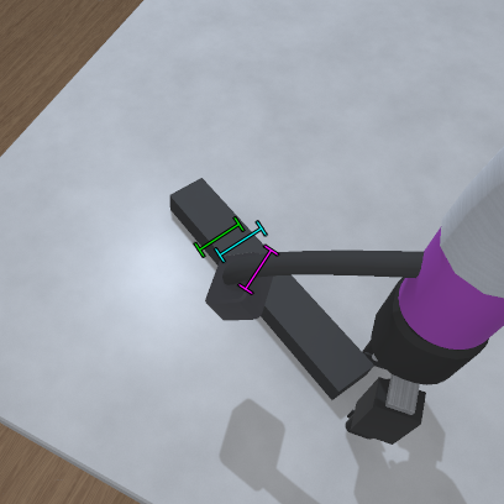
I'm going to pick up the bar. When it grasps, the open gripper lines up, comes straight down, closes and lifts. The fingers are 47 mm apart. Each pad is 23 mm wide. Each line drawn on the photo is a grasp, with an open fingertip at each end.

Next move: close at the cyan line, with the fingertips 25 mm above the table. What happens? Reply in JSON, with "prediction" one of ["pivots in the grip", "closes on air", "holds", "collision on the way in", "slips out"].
{"prediction": "closes on air"}
